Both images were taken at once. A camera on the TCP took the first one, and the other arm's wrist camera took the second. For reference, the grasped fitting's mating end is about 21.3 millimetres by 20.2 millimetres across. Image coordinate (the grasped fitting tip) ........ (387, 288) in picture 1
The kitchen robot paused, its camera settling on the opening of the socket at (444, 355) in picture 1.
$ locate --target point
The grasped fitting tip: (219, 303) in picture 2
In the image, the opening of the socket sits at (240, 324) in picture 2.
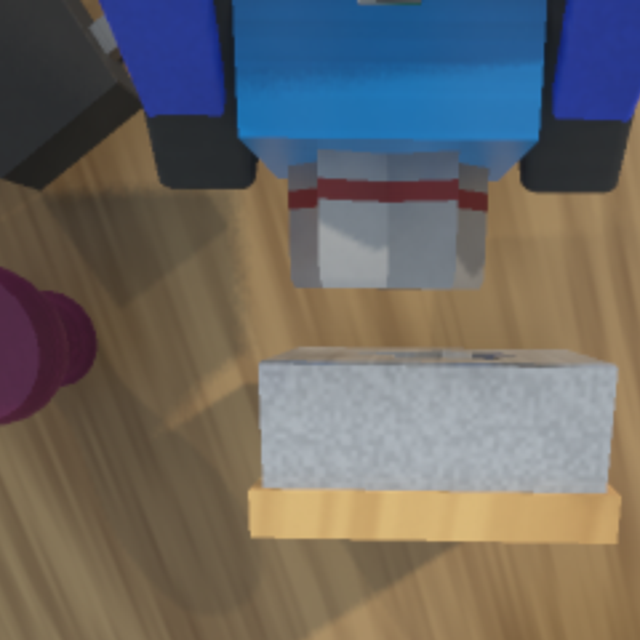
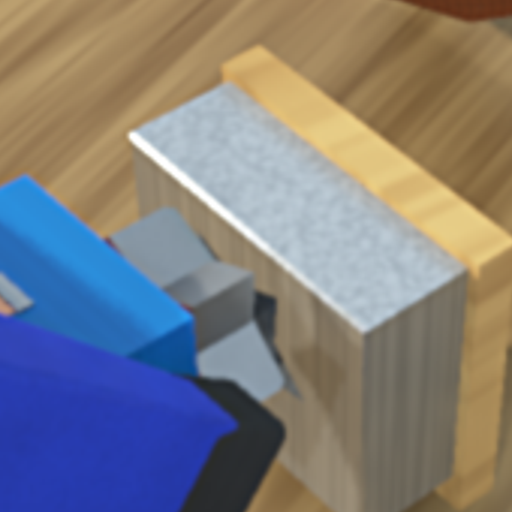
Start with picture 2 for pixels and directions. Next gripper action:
Move the grasped fitting 2.9 mm toward the bottom of the picture and 14.5 mm away from the viewer. Then slide it straight in.
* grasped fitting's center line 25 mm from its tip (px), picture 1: (389, 11)
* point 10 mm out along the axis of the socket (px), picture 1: (446, 267)
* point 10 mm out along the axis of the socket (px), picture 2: (166, 367)
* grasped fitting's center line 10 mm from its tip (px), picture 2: (138, 349)
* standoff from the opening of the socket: 7.4 mm
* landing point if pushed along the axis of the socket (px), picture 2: (276, 270)
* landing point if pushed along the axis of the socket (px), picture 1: (386, 360)
